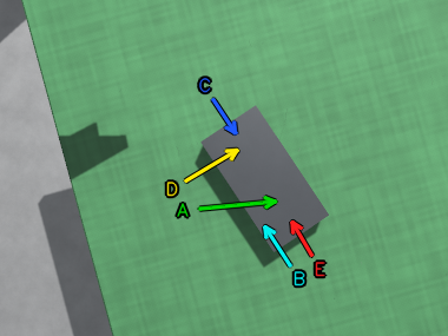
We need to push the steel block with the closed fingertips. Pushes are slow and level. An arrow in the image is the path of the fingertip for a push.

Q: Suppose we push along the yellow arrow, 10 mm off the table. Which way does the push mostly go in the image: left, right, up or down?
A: right

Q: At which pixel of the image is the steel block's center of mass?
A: [264, 176]

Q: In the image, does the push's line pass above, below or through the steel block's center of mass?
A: Above it

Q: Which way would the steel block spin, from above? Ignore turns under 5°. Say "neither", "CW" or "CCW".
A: CW
